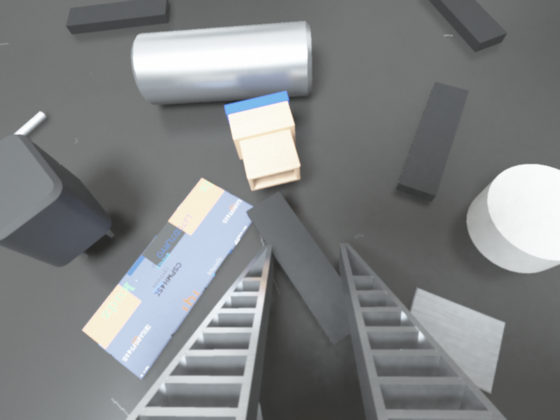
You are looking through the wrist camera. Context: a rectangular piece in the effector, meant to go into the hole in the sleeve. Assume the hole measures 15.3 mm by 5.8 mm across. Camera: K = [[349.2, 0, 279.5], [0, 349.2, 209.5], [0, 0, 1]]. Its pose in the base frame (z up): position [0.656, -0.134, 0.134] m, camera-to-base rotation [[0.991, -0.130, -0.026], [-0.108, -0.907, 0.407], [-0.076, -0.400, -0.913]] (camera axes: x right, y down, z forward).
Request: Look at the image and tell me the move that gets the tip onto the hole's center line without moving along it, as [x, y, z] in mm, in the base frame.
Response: [6.7, 0.8, 8.7]
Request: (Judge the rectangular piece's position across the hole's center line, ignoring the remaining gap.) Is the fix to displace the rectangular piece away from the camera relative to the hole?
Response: No
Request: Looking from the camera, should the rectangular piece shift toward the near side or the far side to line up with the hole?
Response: Near side
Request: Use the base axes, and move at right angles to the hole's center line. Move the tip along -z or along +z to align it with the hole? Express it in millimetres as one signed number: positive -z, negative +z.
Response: -9
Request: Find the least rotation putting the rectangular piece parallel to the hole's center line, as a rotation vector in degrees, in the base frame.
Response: [-3, 0, -20]
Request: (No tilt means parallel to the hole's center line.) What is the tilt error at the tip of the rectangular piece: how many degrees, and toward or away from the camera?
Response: 3° toward the camera
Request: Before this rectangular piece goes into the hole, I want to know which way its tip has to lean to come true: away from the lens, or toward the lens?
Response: Away from the lens
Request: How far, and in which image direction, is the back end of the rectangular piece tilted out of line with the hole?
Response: 20° to the right
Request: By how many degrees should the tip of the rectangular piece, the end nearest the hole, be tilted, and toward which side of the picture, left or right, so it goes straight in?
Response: 20° to the right
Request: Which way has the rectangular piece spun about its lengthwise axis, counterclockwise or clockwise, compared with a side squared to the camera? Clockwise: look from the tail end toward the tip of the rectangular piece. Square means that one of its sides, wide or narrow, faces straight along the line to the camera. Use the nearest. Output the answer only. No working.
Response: Clockwise
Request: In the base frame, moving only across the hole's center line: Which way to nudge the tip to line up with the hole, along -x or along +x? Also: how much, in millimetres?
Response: 7 mm +x
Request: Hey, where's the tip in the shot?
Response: [263, 203]
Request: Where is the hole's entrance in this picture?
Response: [275, 179]
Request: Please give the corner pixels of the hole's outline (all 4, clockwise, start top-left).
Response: [254, 180], [294, 170], [295, 178], [256, 187]
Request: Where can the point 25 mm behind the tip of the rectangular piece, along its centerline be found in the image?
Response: [298, 255]
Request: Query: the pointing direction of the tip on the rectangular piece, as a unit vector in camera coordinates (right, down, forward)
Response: [-0.54, -0.77, 0.34]
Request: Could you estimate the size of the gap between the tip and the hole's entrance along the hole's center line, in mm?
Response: 5
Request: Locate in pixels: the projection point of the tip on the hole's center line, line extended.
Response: [278, 189]
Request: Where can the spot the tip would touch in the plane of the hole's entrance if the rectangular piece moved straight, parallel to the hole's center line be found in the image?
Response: [260, 193]
